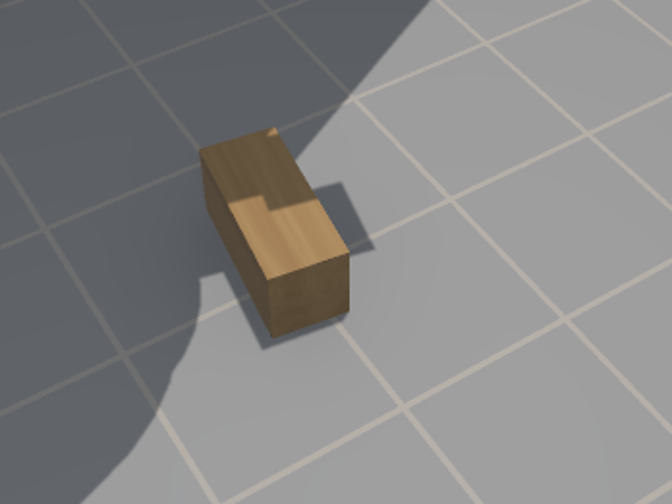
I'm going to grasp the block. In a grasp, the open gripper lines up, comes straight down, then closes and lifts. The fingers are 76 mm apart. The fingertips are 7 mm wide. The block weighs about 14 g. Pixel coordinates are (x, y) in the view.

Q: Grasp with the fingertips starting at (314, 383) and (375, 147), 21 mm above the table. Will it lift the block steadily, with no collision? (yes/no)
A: no
